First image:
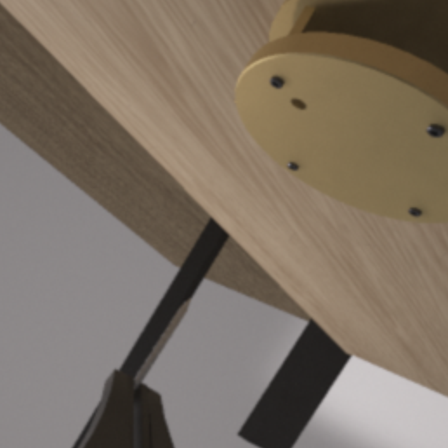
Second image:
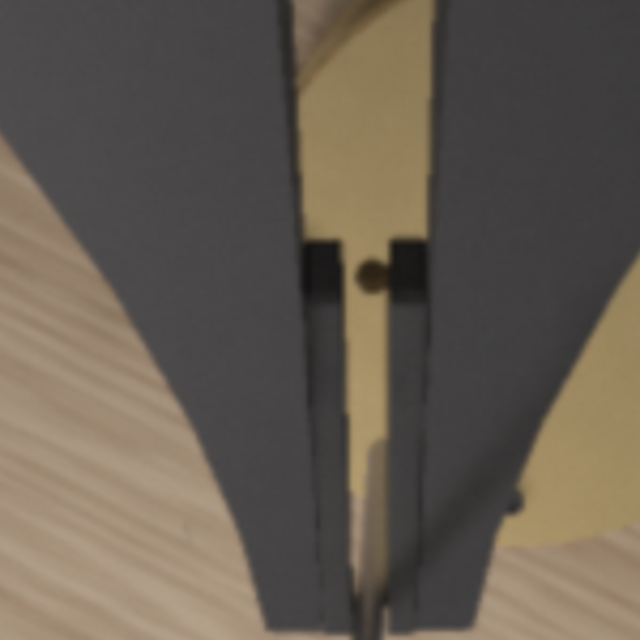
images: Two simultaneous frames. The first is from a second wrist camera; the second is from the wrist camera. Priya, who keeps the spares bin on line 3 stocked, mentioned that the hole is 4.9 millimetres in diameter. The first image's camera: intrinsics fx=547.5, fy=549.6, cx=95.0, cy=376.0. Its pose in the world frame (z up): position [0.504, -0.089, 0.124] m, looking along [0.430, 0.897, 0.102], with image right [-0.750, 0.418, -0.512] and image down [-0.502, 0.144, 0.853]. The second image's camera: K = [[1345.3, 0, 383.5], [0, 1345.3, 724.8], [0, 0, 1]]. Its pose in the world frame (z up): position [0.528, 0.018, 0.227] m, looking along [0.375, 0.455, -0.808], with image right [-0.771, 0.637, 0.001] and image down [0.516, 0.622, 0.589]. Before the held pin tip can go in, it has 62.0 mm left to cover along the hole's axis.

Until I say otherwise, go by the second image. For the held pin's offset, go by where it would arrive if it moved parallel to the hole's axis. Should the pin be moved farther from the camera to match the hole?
Yes
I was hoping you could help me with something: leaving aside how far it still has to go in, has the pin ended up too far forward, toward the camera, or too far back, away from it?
forward
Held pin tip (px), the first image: [190, 298]
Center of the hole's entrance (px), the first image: [298, 104]
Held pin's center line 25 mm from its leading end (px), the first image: [143, 372]
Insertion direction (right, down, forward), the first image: [0.51, -0.85, -0.10]
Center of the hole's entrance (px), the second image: [372, 276]
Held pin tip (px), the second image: [381, 437]
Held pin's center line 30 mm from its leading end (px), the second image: [370, 596]
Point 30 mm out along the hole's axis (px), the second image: [371, 359]
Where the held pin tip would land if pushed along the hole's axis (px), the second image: [381, 242]
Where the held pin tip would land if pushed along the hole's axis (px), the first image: [310, 102]
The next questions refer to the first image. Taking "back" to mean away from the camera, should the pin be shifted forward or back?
back
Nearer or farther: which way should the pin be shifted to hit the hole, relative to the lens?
Farther
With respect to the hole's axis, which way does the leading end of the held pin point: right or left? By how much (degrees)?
Right, 1.4°
